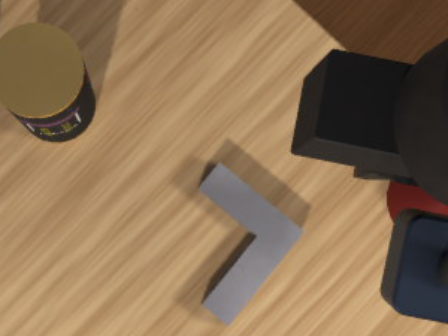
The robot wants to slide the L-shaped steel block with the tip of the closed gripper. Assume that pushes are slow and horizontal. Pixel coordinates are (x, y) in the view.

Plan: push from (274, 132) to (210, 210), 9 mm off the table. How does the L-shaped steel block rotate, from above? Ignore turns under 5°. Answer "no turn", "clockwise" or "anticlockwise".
anticlockwise
